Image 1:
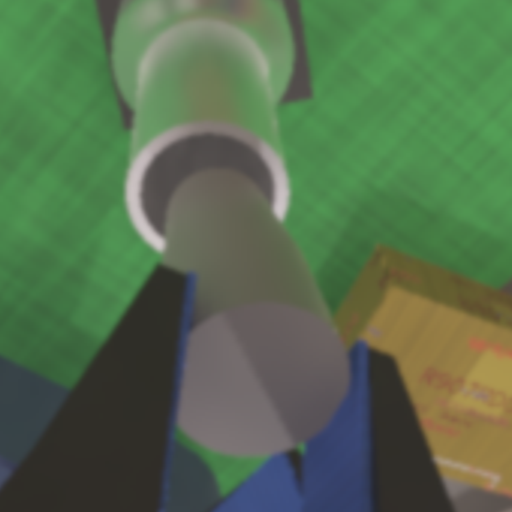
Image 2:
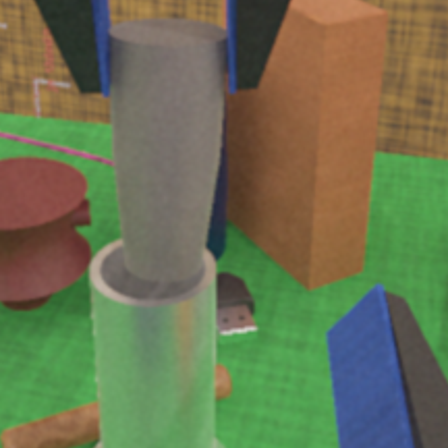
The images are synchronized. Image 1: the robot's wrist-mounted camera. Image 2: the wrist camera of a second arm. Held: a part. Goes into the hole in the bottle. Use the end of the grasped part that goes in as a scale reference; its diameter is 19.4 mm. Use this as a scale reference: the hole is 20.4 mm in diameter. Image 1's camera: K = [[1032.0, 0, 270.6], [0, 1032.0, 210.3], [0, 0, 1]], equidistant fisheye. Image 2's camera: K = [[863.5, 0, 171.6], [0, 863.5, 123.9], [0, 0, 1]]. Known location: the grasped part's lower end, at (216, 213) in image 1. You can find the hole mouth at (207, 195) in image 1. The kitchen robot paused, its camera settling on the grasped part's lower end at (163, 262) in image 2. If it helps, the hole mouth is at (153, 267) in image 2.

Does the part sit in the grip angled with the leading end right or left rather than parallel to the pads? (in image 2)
Left
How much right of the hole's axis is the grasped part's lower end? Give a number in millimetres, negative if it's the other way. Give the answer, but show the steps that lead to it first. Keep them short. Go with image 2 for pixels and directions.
Leading end at (163, 262), hole at (153, 267)
Gap along the axis ≈ 2.1 mm
Pushed straight in, it lands at (163, 271)
Its miss has a component of 10.5 px right
Scale that way ≈ 5.24 px/mm
Offset = 10.5 / 5.24 = 2.0 mm
Answer: +2.0
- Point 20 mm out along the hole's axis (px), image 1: (210, 266)
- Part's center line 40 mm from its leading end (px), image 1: (253, 360)
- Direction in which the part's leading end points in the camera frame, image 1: [-0.15, -0.42, 0.90]
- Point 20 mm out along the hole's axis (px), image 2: (150, 176)
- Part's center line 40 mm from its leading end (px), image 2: (168, 57)
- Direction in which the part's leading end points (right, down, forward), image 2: [-0.02, 0.94, 0.33]
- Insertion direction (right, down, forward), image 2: [0.01, 0.90, 0.43]
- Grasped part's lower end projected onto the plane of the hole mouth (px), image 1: (216, 207)
